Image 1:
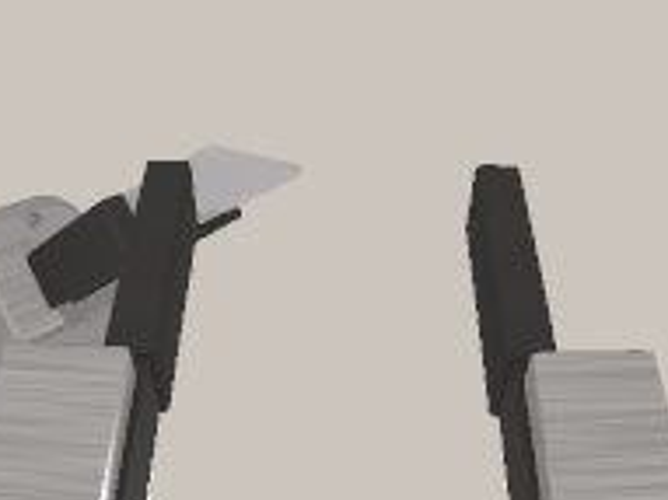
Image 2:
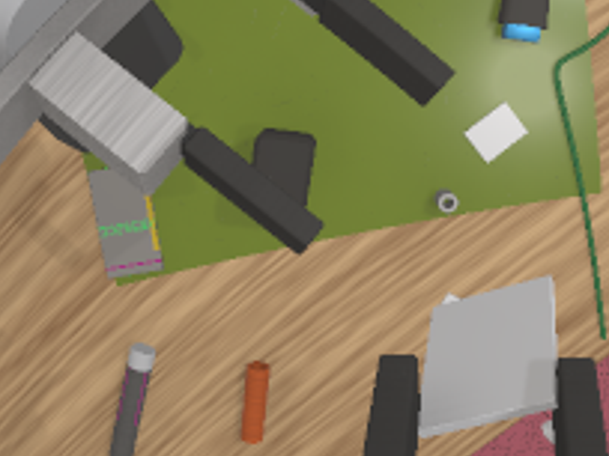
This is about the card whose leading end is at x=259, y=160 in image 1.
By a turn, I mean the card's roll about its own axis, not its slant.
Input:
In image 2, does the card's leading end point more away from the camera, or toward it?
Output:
away
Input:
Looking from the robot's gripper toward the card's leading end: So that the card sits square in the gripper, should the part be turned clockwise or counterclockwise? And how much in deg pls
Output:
clockwise, 22°
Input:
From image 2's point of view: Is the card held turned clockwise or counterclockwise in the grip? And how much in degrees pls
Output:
counterclockwise, 22°
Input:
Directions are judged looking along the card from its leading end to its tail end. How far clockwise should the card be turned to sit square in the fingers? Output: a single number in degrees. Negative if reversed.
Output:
-22
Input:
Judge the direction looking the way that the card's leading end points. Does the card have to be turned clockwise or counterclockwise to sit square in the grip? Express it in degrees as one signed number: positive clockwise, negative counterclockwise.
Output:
22
